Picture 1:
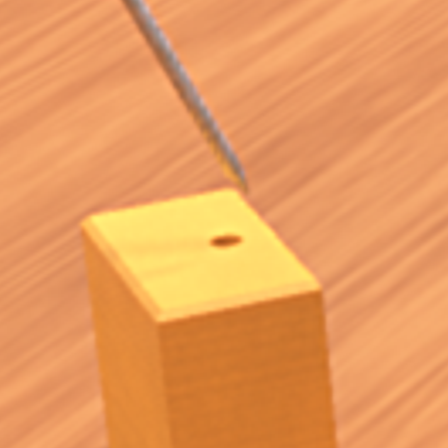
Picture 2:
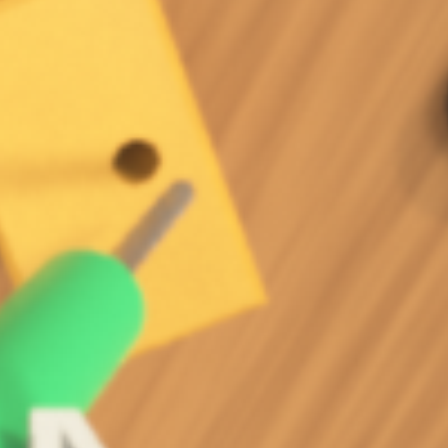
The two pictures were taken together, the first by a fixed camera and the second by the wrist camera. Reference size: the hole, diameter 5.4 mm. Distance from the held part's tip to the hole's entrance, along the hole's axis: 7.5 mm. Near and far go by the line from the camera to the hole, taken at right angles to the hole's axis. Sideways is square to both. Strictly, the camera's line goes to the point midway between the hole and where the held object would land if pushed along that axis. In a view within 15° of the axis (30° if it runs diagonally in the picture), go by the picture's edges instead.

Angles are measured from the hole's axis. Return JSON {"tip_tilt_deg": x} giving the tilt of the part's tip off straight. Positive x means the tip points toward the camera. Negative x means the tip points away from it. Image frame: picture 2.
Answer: {"tip_tilt_deg": -17}
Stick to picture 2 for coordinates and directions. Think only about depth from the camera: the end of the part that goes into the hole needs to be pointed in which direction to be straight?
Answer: Toward the camera
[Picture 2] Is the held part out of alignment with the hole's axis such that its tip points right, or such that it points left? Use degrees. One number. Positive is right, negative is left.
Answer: 19
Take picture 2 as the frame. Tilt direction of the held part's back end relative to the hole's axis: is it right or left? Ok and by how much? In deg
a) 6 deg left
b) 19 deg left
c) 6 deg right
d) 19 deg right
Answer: b
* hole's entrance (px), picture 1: (225, 241)
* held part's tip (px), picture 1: (248, 193)
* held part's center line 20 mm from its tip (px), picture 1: (182, 83)
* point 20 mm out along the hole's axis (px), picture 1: (212, 119)
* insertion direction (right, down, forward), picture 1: [0.06, 0.91, 0.40]
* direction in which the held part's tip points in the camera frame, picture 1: [0.48, 0.83, 0.29]
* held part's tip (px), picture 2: (190, 182)
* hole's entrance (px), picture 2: (136, 162)
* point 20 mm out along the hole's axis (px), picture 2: (175, 229)
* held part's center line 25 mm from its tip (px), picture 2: (130, 253)
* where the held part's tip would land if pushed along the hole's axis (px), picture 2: (174, 159)
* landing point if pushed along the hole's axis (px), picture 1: (252, 239)
